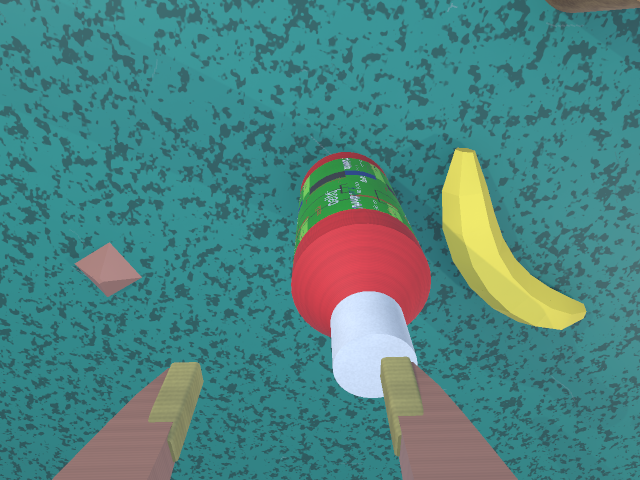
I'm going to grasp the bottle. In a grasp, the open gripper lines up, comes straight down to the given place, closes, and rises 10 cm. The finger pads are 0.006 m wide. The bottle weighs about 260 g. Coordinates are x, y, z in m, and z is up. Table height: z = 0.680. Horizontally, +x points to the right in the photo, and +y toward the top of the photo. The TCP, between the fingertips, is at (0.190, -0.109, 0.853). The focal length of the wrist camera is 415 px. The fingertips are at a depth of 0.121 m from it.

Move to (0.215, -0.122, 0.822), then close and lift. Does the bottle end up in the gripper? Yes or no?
Yes

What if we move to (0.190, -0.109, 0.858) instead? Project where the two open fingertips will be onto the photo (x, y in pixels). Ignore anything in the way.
(198, 384) and (382, 379)

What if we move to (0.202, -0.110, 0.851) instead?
(244, 368) and (419, 363)

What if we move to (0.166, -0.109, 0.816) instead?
(161, 298) and (301, 294)

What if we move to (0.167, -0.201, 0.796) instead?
(207, 424) and (308, 422)
